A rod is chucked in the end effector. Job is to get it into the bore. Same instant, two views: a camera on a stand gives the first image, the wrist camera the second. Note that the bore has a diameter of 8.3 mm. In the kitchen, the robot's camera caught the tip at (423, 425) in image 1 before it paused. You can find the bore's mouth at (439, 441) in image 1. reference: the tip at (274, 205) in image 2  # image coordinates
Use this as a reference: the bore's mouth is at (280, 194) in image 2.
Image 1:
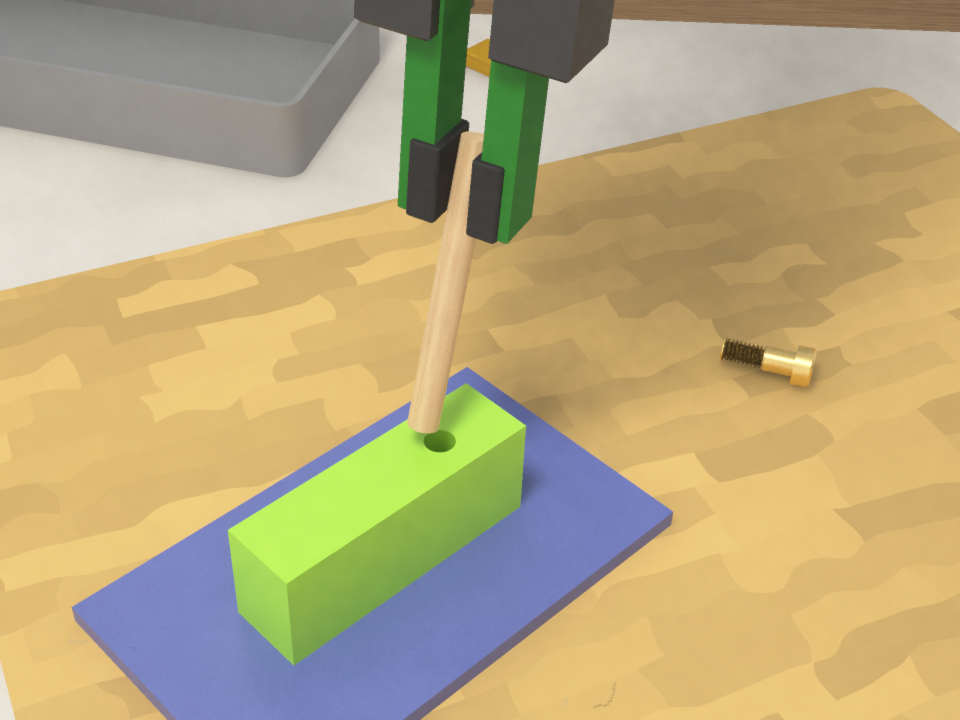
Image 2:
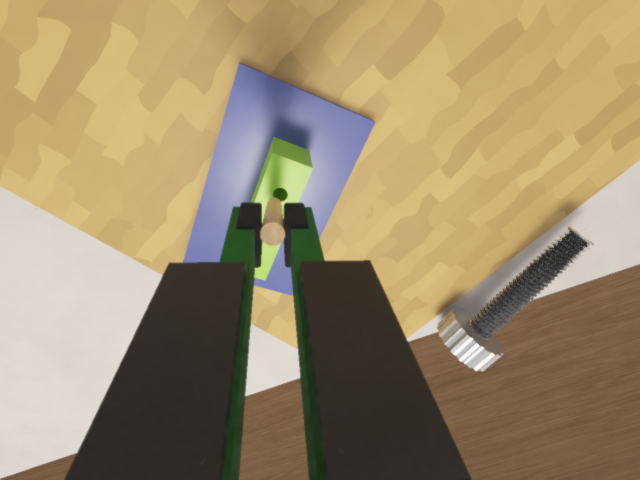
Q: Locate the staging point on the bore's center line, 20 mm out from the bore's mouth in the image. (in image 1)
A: (440, 382)

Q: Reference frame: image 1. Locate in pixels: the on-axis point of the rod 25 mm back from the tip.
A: (440, 336)

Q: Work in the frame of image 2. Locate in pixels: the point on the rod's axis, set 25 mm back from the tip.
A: (273, 212)

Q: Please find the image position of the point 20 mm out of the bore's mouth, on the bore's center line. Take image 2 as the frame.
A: (279, 211)

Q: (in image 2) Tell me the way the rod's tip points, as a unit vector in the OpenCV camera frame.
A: [-0.12, -0.22, 0.97]

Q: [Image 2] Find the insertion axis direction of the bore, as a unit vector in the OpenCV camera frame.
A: [-0.08, -0.52, 0.85]

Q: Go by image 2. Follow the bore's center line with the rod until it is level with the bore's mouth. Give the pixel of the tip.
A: (274, 199)

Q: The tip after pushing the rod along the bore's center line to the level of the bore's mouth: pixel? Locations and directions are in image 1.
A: (422, 444)

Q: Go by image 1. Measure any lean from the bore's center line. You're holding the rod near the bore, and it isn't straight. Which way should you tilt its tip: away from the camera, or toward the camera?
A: away

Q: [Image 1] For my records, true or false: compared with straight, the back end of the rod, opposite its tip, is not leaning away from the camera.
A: False

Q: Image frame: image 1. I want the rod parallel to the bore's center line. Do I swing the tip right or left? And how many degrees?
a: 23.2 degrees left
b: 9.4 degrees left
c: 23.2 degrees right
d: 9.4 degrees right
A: d

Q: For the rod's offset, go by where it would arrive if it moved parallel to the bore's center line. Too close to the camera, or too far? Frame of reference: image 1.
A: Too close.

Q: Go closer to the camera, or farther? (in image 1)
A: Farther.
